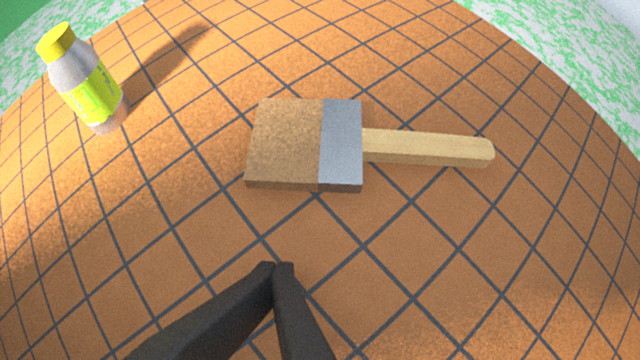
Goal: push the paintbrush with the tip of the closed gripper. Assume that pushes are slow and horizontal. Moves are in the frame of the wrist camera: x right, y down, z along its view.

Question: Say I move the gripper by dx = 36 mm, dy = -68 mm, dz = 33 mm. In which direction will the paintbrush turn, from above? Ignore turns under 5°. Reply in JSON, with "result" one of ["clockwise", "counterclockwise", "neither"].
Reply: {"result": "neither"}

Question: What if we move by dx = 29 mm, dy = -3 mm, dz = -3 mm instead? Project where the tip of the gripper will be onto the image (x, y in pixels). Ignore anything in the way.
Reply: (329, 276)

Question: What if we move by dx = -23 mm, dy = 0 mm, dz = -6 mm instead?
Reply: (232, 280)

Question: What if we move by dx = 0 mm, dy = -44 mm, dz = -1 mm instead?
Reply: (275, 198)
